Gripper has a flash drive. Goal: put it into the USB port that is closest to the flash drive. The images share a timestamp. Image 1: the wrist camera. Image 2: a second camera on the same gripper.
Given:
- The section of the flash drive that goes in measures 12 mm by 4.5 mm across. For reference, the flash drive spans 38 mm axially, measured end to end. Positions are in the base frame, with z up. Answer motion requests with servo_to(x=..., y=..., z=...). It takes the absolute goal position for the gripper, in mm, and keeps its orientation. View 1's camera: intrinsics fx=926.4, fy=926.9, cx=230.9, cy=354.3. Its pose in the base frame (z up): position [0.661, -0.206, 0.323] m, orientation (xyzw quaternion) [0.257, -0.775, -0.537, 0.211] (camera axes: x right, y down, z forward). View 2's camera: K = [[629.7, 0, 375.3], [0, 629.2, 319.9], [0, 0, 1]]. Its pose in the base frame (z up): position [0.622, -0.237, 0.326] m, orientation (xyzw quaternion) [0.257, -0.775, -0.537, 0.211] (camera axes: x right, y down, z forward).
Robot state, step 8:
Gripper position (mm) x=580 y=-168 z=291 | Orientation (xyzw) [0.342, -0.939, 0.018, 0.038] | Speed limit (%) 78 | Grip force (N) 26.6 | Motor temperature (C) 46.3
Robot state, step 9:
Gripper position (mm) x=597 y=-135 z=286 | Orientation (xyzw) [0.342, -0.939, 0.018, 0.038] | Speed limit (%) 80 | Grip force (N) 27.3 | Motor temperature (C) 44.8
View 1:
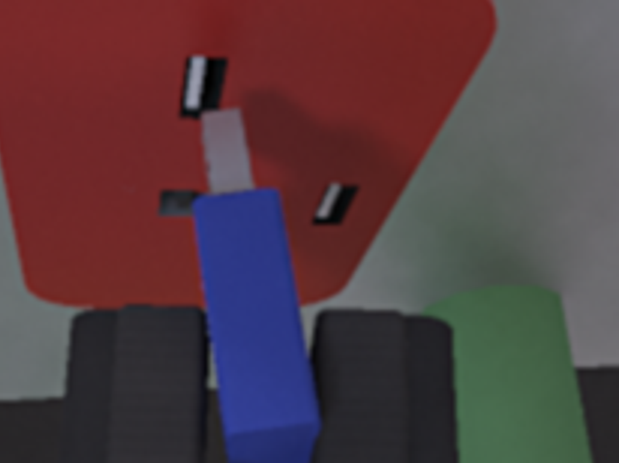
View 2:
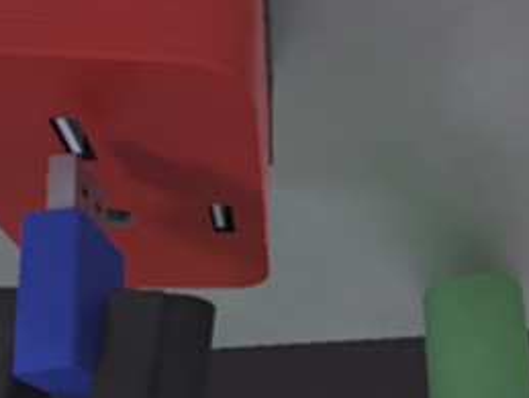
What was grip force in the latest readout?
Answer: 27.3 N

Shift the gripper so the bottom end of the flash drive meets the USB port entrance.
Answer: servo_to(x=598, y=-133, z=279)

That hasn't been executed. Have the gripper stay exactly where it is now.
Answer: servo_to(x=597, y=-135, z=286)
